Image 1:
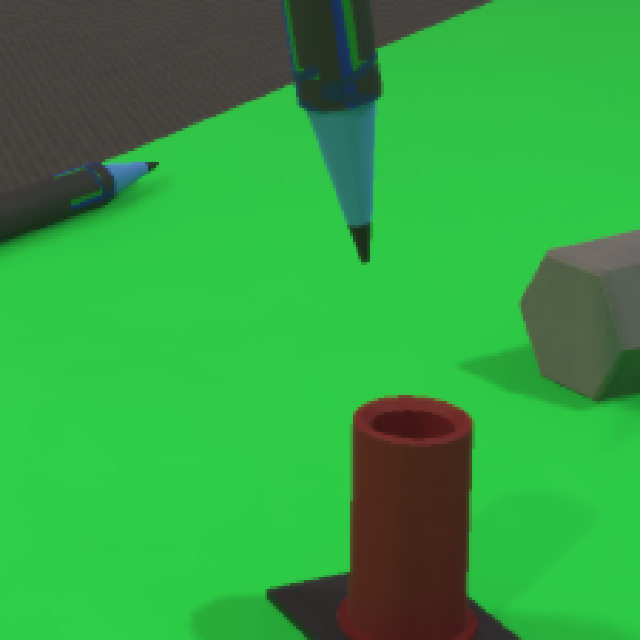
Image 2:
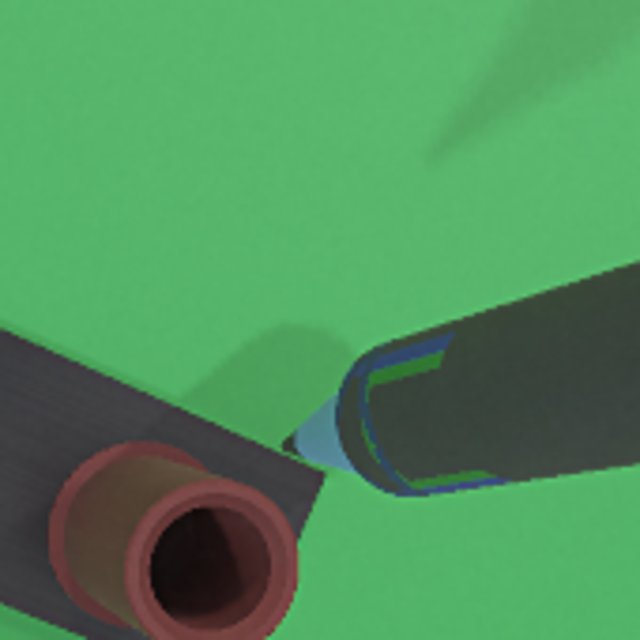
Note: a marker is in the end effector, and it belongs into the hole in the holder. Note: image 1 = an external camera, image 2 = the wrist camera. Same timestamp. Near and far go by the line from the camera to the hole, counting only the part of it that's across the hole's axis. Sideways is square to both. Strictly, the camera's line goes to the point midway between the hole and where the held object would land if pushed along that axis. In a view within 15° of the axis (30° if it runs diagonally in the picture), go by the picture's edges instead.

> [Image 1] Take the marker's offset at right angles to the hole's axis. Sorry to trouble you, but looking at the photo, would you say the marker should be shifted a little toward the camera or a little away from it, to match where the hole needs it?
away
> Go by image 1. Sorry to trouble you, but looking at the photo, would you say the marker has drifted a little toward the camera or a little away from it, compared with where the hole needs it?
toward
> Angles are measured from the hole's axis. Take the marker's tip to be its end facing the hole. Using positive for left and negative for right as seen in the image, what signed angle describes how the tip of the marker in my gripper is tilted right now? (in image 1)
-9°
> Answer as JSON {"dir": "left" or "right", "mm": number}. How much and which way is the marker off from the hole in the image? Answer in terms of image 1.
{"dir": "left", "mm": 8.9}
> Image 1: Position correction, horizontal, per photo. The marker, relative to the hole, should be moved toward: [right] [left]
Right
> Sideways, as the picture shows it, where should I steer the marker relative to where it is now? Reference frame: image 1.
Further right
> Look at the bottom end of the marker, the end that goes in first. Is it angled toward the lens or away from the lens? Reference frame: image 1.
away
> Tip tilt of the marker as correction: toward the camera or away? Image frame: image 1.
As correction, the tip should be tilted 4° toward the camera.
